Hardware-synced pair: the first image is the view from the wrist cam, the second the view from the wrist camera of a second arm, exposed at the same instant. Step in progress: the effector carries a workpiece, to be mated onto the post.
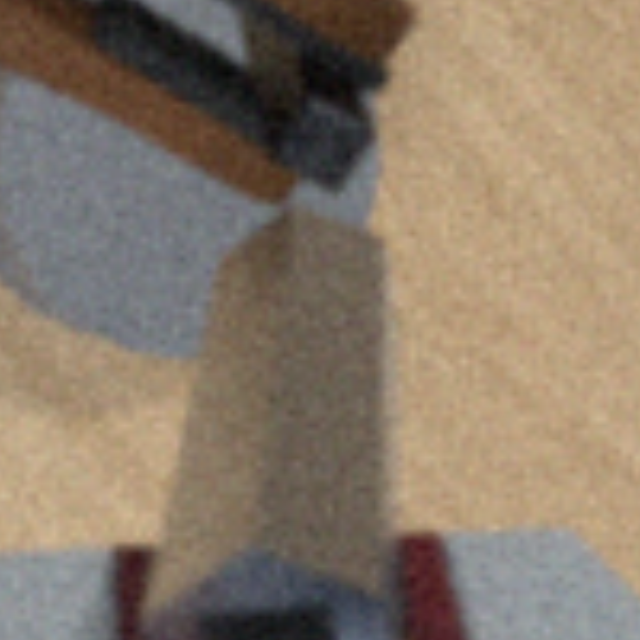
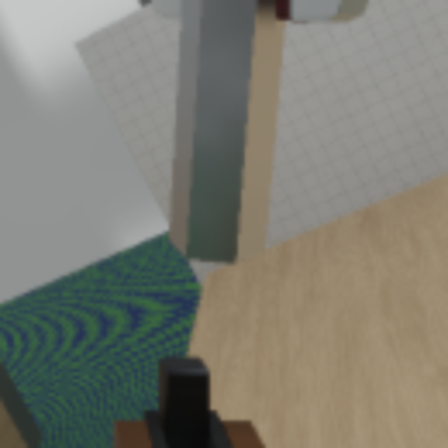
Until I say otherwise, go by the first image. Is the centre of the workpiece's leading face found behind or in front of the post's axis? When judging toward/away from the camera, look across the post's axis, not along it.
behind
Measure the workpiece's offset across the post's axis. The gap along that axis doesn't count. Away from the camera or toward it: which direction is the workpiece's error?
Away from the camera.
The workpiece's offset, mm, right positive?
-3.7 mm
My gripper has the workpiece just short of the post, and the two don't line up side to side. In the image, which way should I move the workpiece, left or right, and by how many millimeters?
Right, 3.7 mm
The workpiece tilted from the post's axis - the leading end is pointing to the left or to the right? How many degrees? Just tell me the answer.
right, 7°
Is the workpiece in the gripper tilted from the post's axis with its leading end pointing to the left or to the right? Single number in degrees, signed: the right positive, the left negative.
7
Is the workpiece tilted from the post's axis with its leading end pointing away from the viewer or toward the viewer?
away
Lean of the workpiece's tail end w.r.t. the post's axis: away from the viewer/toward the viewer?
toward
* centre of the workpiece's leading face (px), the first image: [309, 291]
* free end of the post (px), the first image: [324, 150]
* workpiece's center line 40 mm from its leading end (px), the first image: [277, 616]
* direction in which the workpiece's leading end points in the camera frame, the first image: [0.10, -0.18, 0.98]
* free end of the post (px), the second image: [184, 362]
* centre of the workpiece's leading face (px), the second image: [216, 246]
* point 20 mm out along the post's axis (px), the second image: [187, 224]
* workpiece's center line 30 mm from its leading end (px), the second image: [231, 33]
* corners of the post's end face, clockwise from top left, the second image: [162, 356], [199, 355], [207, 367], [169, 368]
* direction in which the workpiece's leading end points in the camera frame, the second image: [-0.01, 0.94, 0.33]
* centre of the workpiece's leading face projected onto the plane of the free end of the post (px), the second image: [213, 364]
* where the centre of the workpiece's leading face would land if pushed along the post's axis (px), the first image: [283, 182]
